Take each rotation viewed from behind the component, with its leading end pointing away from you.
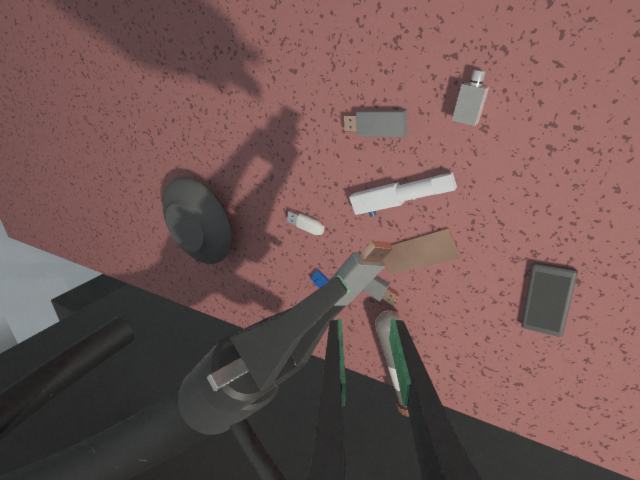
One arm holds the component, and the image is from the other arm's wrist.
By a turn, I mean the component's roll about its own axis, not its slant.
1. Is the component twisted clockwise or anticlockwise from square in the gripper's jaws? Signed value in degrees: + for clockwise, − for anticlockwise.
-23
